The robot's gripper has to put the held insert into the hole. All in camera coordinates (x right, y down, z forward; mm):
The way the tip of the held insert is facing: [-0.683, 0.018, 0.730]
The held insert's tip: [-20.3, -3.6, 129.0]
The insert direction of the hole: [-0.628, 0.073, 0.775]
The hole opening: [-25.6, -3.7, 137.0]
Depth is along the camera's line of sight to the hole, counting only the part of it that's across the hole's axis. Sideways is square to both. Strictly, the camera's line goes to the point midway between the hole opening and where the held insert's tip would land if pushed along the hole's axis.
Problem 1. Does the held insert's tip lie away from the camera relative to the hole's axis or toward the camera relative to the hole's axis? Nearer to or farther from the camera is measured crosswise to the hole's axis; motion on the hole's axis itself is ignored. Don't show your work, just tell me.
Toward

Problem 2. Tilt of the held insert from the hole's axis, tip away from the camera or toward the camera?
Toward

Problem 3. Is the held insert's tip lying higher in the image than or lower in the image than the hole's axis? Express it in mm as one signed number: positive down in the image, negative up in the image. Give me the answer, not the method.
+1

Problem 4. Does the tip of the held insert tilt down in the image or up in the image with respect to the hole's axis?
Up
